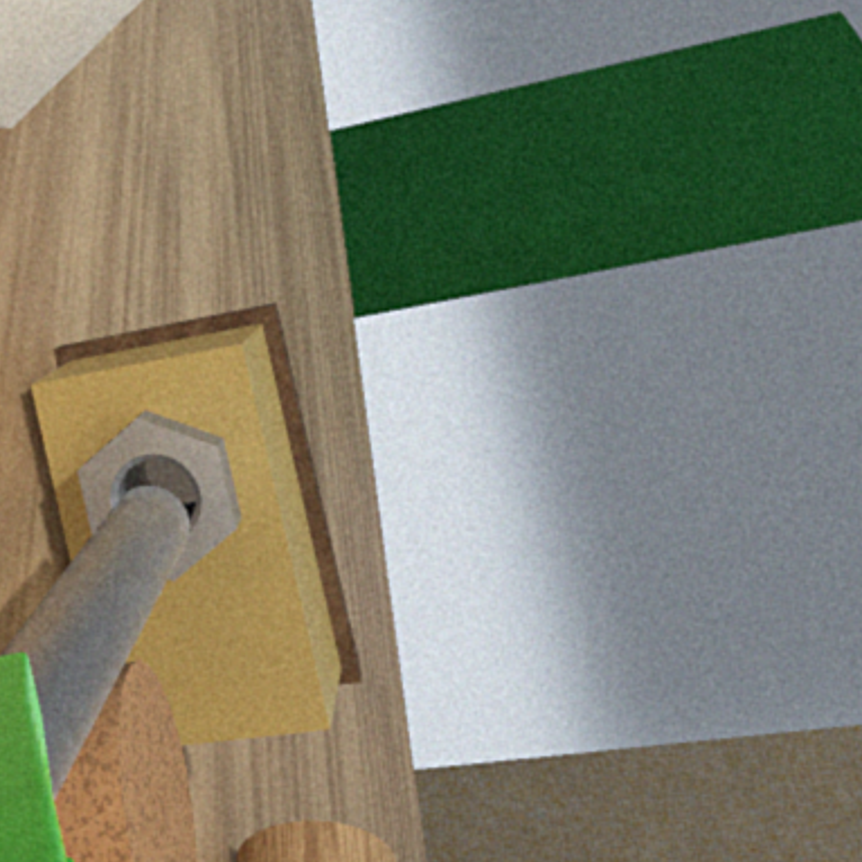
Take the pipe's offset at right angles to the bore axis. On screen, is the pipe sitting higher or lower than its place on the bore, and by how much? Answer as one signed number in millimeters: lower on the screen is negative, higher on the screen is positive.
-1.4 mm
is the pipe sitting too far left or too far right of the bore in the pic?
too far right
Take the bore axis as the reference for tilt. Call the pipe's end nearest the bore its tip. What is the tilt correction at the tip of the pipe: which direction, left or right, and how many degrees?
Right, 1.8°
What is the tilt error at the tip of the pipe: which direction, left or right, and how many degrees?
Left, 1.8°
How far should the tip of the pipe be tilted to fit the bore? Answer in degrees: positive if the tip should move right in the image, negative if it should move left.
+1.8°
